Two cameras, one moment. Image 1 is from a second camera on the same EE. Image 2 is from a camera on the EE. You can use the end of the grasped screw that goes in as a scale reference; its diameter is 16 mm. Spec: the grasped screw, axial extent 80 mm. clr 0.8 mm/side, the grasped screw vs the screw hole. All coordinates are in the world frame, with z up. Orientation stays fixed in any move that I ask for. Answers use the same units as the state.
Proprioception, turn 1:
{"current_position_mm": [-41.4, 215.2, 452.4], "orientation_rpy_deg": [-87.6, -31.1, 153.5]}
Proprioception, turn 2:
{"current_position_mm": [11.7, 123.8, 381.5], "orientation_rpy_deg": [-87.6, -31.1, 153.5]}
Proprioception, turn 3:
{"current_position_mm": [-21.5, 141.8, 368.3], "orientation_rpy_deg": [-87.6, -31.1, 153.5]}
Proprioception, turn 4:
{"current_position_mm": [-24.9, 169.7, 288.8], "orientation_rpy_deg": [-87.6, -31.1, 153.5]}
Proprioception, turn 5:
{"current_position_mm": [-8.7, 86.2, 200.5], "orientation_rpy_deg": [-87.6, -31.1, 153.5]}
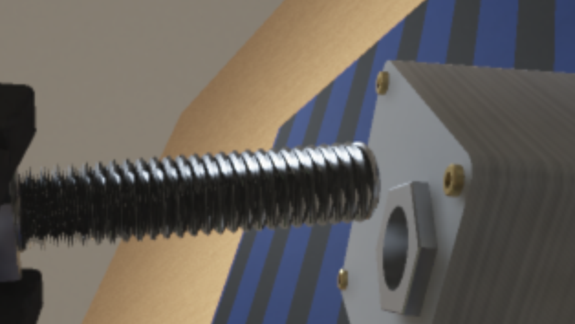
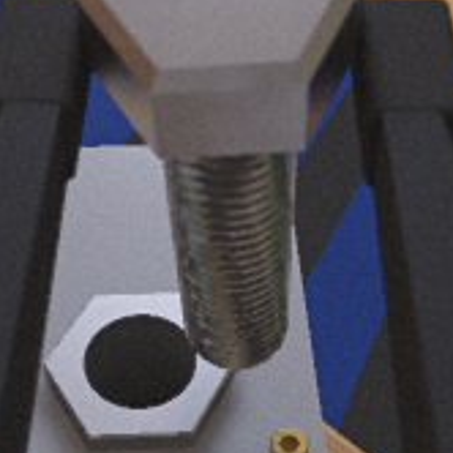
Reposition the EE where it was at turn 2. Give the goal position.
[11.7, 123.8, 381.5]
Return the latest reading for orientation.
[-87.6, -31.1, 153.5]
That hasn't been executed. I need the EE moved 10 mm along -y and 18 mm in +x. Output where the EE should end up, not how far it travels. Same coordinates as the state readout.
[9.3, 76.2, 200.5]
